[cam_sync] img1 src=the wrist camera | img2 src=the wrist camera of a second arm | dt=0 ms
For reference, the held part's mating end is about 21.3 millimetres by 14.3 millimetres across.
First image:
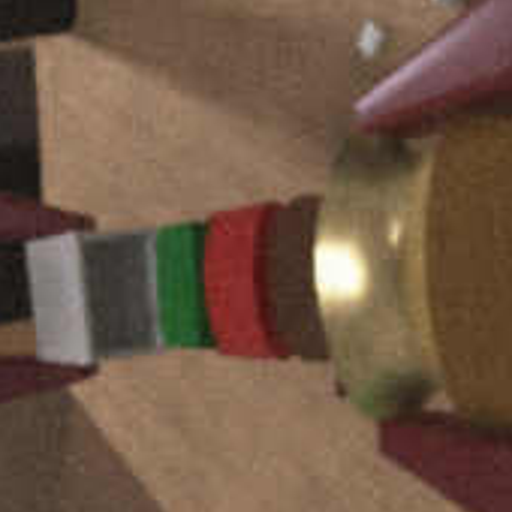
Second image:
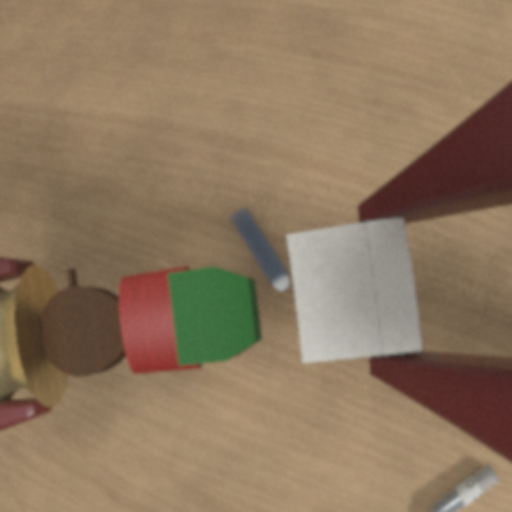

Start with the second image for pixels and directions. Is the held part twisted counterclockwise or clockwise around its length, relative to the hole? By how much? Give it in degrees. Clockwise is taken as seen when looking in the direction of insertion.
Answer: Clockwise, 3°

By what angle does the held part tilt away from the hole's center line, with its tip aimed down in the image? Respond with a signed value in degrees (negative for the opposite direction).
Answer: 0

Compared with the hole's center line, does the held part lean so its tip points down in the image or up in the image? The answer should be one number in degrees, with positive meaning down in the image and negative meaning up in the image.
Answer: 0

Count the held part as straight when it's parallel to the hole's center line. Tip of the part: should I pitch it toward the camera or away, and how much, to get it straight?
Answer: Toward, 4°

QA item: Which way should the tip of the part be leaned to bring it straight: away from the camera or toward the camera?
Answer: The tip should be leaned 4° toward the camera.

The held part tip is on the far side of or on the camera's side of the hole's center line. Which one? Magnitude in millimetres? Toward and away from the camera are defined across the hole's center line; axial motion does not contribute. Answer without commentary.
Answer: Far side, 5.3 mm

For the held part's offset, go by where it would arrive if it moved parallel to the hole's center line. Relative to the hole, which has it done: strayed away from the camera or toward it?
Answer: away
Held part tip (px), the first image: [179, 286]
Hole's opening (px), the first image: [124, 293]
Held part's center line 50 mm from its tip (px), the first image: [355, 276]
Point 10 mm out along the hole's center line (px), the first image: [150, 291]
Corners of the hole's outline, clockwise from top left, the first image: [81, 238], [151, 232], [163, 346], [94, 356]
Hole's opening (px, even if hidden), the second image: [302, 300]
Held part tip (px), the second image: [255, 309]
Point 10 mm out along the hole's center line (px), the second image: [258, 306]
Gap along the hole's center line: 12.0 mm
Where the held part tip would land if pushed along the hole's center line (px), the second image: [306, 303]
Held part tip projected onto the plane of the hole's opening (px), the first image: [146, 288]

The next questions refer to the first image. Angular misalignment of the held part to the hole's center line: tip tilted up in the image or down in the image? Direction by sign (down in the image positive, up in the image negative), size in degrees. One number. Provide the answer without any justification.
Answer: 0
